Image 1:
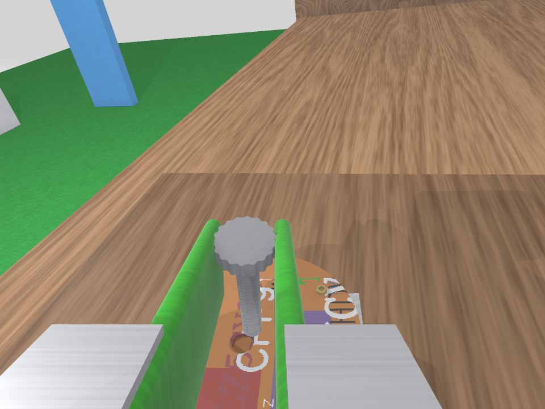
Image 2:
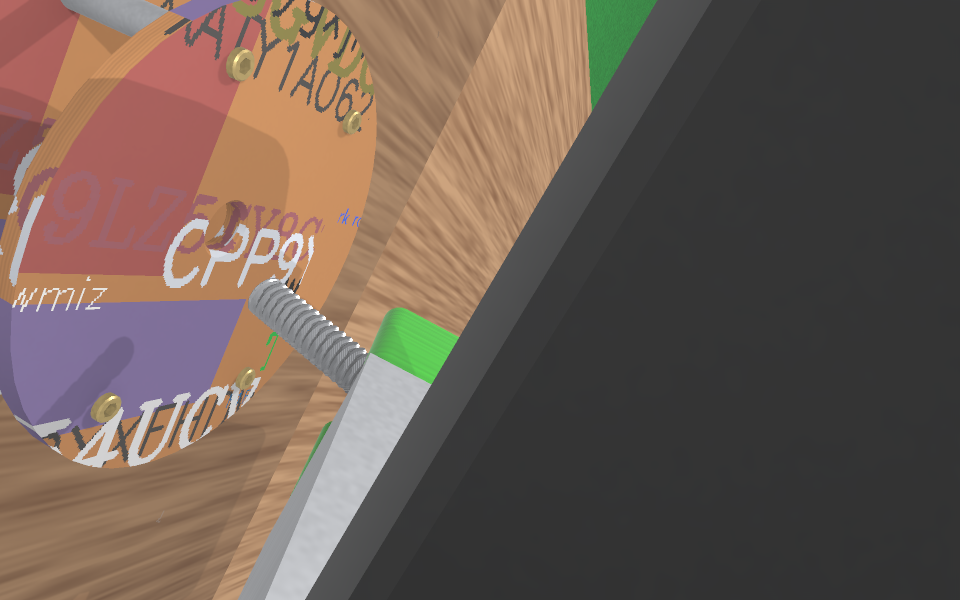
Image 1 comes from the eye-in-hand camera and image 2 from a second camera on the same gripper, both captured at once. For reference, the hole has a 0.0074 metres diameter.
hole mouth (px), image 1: [242, 341]
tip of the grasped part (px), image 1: [252, 328]
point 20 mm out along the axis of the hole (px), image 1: [230, 302]
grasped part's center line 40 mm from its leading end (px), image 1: [245, 246]
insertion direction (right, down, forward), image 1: [0.13, 0.81, 0.57]
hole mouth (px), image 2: [226, 229]
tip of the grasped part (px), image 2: [263, 294]
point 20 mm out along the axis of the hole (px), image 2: [343, 288]
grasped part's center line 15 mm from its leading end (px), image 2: [339, 357]
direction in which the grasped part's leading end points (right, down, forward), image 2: [-0.76, -0.55, 0.35]
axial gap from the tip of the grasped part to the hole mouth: 11 mm
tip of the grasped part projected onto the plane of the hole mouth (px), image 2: [203, 262]
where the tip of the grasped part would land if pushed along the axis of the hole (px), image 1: [257, 348]
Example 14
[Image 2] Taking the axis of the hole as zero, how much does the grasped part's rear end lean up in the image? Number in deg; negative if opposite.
-10
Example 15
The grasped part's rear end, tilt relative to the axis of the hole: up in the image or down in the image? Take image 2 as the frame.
down
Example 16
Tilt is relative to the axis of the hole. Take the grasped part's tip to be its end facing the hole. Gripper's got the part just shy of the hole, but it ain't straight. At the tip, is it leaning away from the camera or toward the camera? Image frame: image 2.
Away
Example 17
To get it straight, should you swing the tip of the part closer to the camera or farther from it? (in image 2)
closer
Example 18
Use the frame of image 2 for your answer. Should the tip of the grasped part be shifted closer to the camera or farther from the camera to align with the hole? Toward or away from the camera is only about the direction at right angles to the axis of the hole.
farther
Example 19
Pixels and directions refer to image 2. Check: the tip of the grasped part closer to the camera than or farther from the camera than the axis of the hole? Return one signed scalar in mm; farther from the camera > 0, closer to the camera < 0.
-1
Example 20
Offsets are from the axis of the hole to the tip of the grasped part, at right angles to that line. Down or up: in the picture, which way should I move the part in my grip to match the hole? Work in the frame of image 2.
up
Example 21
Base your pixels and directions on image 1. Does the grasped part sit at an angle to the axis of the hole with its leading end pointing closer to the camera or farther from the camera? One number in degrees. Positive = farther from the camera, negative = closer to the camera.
+11
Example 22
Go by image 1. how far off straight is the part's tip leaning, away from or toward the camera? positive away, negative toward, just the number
+11°
